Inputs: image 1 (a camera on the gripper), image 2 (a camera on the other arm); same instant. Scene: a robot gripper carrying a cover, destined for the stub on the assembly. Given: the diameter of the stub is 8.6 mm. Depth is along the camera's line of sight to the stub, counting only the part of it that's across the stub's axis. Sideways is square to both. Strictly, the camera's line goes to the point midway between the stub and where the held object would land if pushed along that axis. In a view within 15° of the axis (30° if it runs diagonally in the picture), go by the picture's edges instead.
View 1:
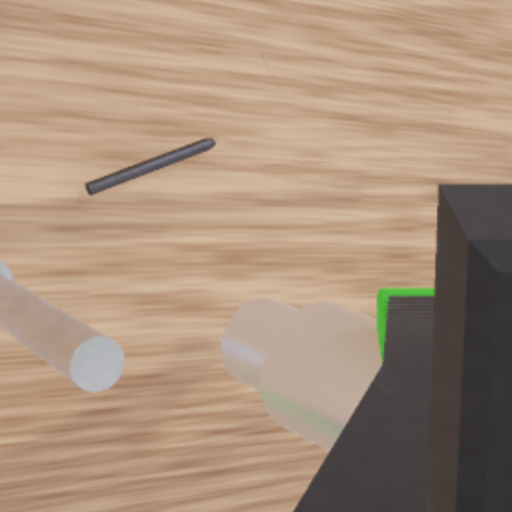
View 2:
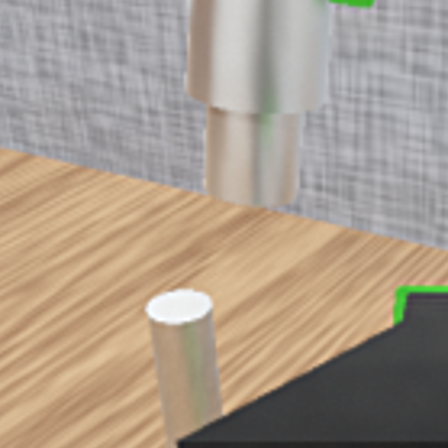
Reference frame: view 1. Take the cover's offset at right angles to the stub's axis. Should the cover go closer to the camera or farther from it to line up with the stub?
Closer

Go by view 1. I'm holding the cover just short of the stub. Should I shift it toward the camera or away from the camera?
I should shift it toward the camera.

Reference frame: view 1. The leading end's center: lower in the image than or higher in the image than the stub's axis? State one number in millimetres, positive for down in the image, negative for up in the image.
-14.8

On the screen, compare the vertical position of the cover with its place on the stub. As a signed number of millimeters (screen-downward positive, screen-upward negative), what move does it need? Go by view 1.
+14.8 mm

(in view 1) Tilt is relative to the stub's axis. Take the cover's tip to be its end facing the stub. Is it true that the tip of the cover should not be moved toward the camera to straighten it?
Yes
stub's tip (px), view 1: [97, 364]
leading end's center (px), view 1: [256, 339]
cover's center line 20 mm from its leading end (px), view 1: [339, 378]
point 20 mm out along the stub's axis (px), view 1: [152, 401]
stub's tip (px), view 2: [179, 306]
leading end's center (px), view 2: [251, 190]
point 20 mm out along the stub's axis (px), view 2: [161, 163]
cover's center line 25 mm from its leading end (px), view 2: [260, 15]
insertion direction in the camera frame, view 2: [0.03, 0.84, 0.54]
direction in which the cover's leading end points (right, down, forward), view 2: [-0.09, 0.88, 0.47]
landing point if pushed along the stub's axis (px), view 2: [254, 231]
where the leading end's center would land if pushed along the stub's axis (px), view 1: [236, 330]

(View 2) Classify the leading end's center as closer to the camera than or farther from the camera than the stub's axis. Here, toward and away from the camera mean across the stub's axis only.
farther
